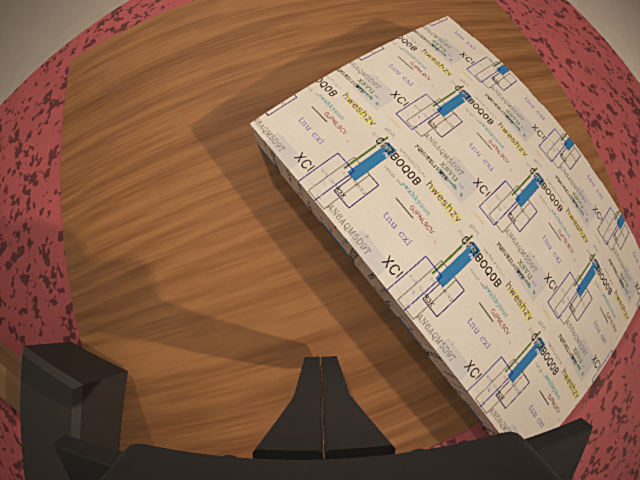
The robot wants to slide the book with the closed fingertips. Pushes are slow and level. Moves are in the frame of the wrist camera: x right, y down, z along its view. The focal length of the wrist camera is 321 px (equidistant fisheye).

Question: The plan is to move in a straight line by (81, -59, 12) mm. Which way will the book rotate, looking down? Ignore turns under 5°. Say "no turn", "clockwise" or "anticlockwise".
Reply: no turn

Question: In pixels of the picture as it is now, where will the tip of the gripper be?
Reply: (486, 229)

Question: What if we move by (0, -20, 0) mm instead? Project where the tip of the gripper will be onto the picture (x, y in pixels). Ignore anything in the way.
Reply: (320, 321)

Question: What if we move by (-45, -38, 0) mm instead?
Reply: (215, 277)
